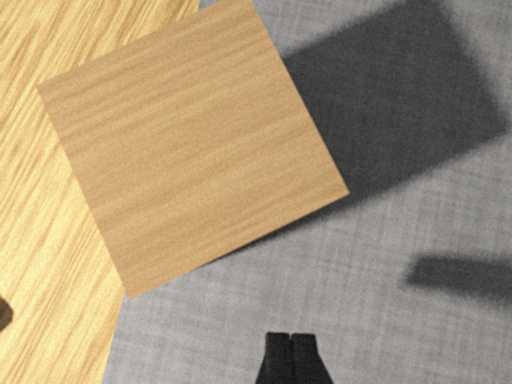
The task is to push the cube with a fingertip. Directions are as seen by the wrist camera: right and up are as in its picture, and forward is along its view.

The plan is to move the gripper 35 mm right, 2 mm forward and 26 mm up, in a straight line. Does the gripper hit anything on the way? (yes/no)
no

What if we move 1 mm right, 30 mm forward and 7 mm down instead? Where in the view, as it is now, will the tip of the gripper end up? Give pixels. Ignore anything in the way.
(286, 336)
